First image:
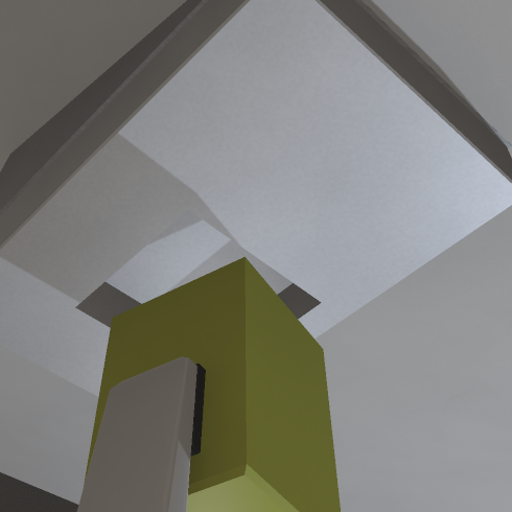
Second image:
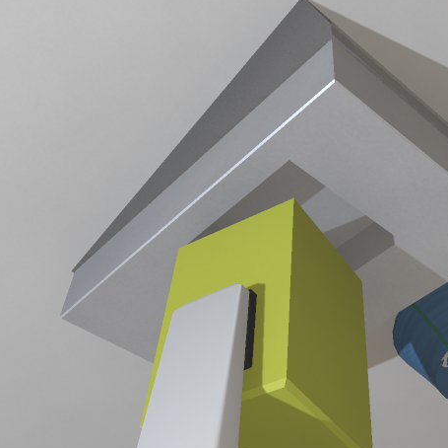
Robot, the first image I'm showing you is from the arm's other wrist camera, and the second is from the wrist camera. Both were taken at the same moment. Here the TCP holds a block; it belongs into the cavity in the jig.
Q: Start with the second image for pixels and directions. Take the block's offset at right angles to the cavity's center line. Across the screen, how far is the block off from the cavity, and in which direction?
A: 5 mm to the left

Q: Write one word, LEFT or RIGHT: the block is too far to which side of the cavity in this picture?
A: LEFT

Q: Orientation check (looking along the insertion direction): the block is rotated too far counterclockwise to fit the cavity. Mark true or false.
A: False

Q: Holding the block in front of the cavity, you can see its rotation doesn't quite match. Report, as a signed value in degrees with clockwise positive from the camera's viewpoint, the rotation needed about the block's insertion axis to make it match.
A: -15 degrees

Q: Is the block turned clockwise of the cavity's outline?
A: Yes.
